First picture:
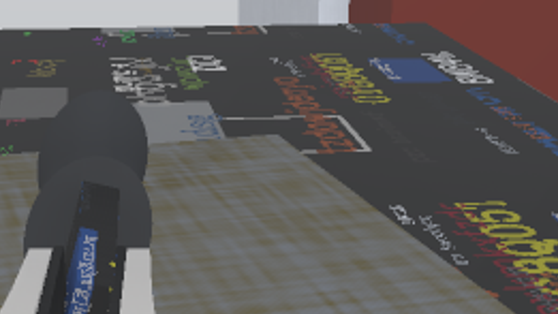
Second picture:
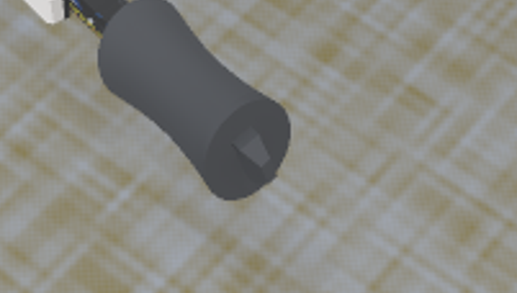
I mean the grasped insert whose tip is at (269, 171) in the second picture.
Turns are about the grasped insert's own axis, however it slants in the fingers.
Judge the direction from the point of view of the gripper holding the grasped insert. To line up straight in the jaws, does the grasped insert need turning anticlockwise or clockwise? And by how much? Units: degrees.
anticlockwise, 15°
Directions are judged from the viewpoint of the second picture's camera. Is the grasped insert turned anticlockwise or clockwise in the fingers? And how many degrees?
anticlockwise, 15°
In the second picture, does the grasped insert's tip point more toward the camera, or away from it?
toward
